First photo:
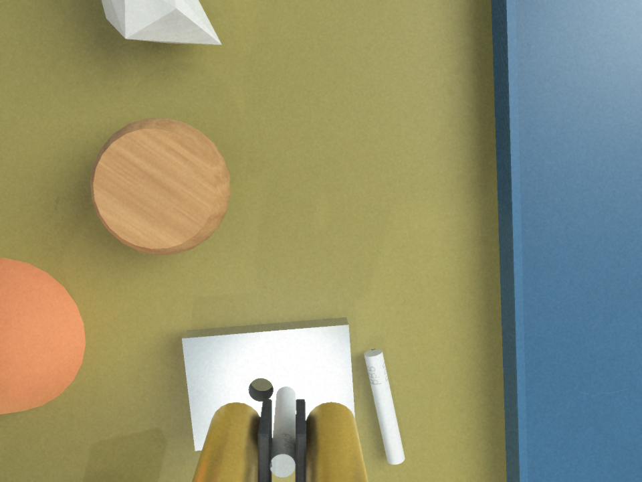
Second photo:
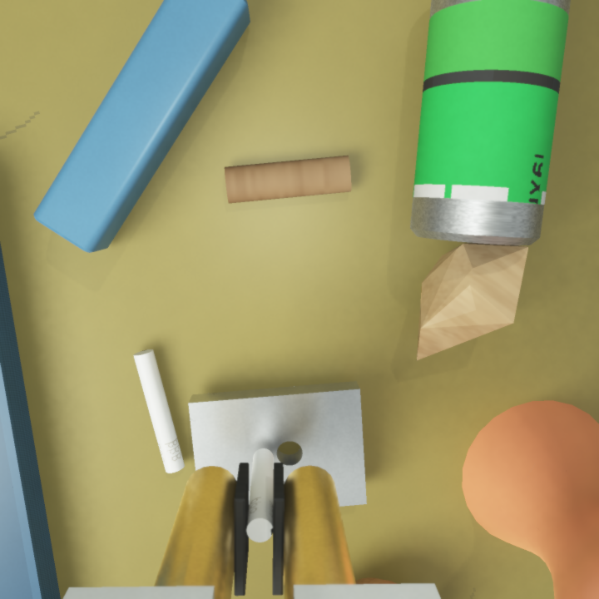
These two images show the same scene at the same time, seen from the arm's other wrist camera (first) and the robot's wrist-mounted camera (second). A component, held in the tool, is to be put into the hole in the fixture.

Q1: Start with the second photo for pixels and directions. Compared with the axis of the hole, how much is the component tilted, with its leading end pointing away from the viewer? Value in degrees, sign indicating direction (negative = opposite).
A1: 0
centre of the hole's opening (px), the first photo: (260, 389)
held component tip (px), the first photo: (286, 395)
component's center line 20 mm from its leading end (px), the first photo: (284, 428)
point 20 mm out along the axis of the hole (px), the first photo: (256, 421)
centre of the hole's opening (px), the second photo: (289, 453)
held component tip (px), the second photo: (263, 458)
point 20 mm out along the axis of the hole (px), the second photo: (291, 486)
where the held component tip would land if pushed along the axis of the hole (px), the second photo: (263, 452)
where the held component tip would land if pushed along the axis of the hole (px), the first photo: (286, 390)
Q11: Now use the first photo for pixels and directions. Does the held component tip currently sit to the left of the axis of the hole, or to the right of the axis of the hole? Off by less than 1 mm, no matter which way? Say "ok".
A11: right
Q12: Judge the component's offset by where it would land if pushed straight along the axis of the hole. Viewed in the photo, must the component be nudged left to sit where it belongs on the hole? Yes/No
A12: Yes
